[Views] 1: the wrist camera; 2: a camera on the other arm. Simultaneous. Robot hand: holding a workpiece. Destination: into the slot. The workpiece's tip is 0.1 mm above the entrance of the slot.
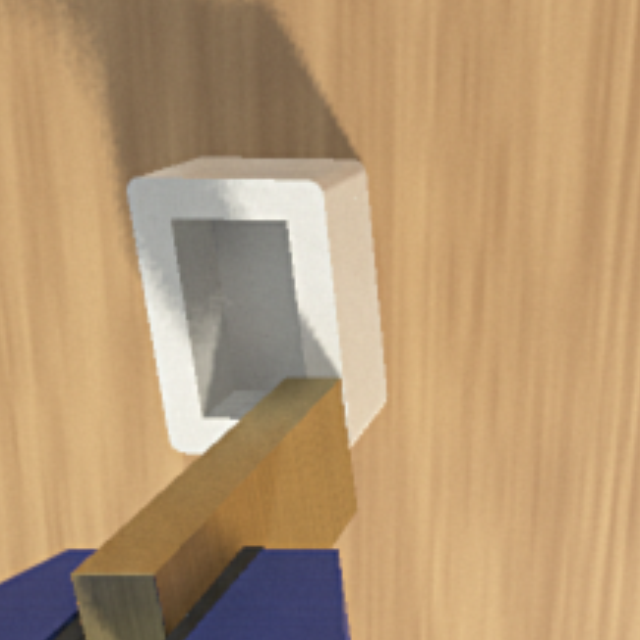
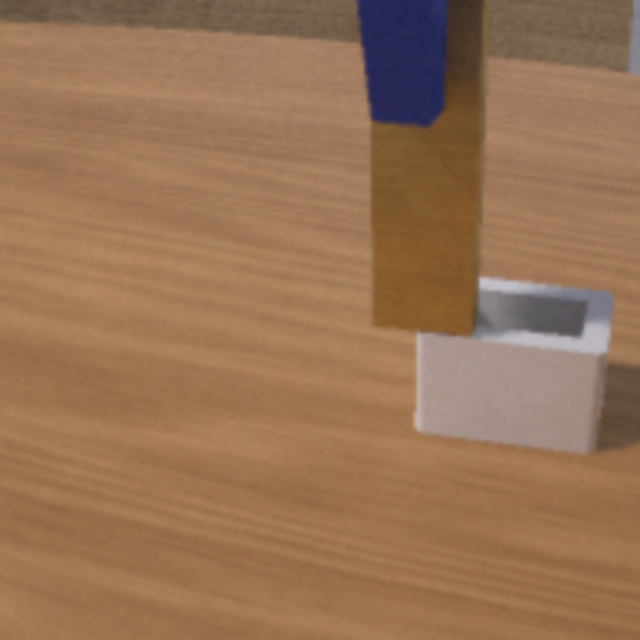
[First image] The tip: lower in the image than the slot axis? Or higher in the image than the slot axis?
Lower

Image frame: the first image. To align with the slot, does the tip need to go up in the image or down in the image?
Up

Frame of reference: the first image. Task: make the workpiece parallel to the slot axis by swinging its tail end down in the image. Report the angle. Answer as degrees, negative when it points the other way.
0.0

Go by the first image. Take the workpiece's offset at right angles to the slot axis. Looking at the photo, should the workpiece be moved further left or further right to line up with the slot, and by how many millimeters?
Further left, 8.0 mm

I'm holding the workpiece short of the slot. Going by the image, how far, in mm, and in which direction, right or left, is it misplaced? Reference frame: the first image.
8.0 mm, right

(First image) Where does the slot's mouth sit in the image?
(243, 322)

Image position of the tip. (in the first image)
(322, 445)

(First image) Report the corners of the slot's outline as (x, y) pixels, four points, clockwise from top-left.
(170, 218), (287, 220), (311, 420), (202, 418)

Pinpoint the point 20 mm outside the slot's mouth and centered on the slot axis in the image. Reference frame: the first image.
(186, 363)

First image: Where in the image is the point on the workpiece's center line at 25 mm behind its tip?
(264, 513)

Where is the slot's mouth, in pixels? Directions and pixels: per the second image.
(518, 311)

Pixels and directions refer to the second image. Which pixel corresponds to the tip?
(426, 322)

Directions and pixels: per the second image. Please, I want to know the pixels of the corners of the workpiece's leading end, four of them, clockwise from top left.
(382, 308), (478, 318), (471, 337), (373, 327)

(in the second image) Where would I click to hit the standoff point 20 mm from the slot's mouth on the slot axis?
(524, 214)

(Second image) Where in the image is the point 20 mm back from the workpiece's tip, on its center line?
(427, 224)

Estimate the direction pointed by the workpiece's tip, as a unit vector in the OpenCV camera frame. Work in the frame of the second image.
[-0.03, 0.85, 0.52]

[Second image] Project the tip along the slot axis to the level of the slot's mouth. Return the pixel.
(426, 323)

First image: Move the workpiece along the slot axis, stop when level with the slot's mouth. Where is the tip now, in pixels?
(323, 444)
